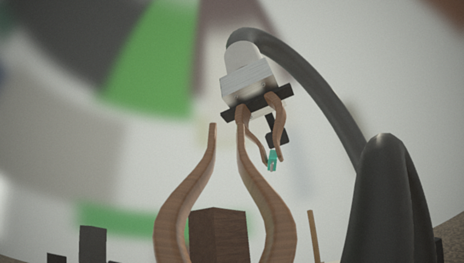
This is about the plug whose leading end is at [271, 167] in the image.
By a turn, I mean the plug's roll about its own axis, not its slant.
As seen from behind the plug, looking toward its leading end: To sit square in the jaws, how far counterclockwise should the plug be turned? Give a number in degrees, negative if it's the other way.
-27
